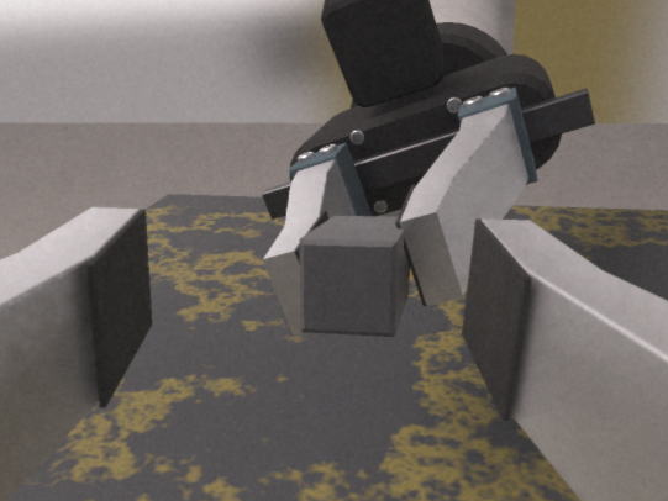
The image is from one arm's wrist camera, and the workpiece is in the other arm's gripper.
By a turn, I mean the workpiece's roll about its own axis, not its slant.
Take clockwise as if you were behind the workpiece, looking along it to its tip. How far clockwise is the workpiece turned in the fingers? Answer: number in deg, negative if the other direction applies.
-17
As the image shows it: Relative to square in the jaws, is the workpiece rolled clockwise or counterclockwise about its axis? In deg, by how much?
17 degrees clockwise
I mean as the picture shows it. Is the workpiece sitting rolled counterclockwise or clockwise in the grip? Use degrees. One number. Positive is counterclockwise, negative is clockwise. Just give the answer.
-17
